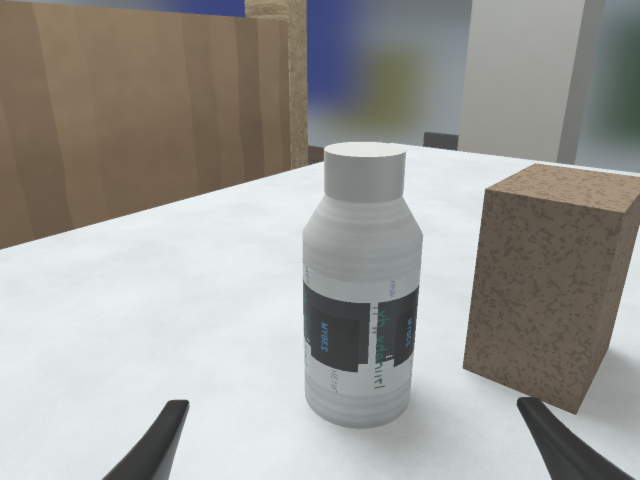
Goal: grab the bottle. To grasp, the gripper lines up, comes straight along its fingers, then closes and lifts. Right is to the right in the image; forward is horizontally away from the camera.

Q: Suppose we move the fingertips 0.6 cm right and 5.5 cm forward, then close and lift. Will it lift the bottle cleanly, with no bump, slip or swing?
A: Yes
